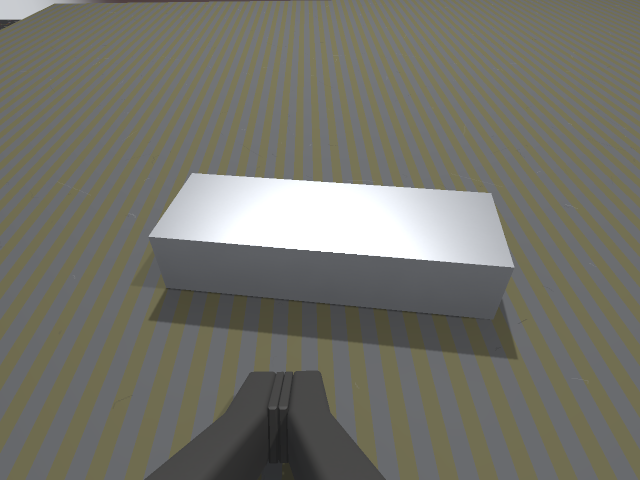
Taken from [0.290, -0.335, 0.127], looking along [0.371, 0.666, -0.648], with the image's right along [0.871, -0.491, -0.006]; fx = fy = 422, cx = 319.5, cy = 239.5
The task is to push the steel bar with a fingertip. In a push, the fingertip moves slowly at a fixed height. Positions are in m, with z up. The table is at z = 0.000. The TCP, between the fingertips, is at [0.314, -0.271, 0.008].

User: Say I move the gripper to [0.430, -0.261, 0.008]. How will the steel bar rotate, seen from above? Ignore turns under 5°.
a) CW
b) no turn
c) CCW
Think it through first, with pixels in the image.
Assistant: The push goes from [285, 394] to [524, 248].
In the image, it goes mostly right.
The center of mass is at [329, 240]. Projected to the push's height, it's at [329, 249].
The push's line passes below the center of mass.
Pushing right, below the center of mass, turns it counterclockwise.
Answer: c

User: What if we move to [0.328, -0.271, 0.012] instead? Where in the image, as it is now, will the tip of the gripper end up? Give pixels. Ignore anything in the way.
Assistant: [326, 366]
